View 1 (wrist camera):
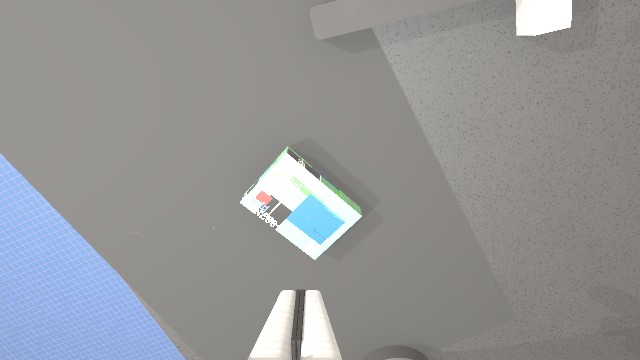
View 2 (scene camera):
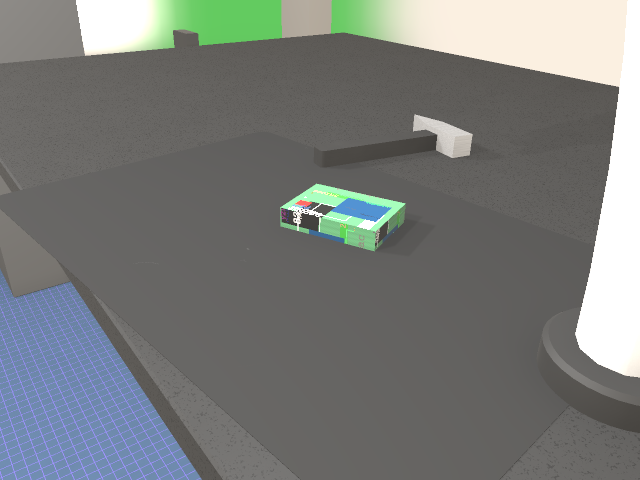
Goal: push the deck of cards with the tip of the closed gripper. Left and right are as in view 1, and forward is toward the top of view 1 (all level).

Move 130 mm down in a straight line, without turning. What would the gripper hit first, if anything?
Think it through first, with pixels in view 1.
Path of the gripper's tip: (301, 301) to (310, 182)
Height above the table: 183 mm to 53 mm
Nothing is in the way.
Answer: Nothing
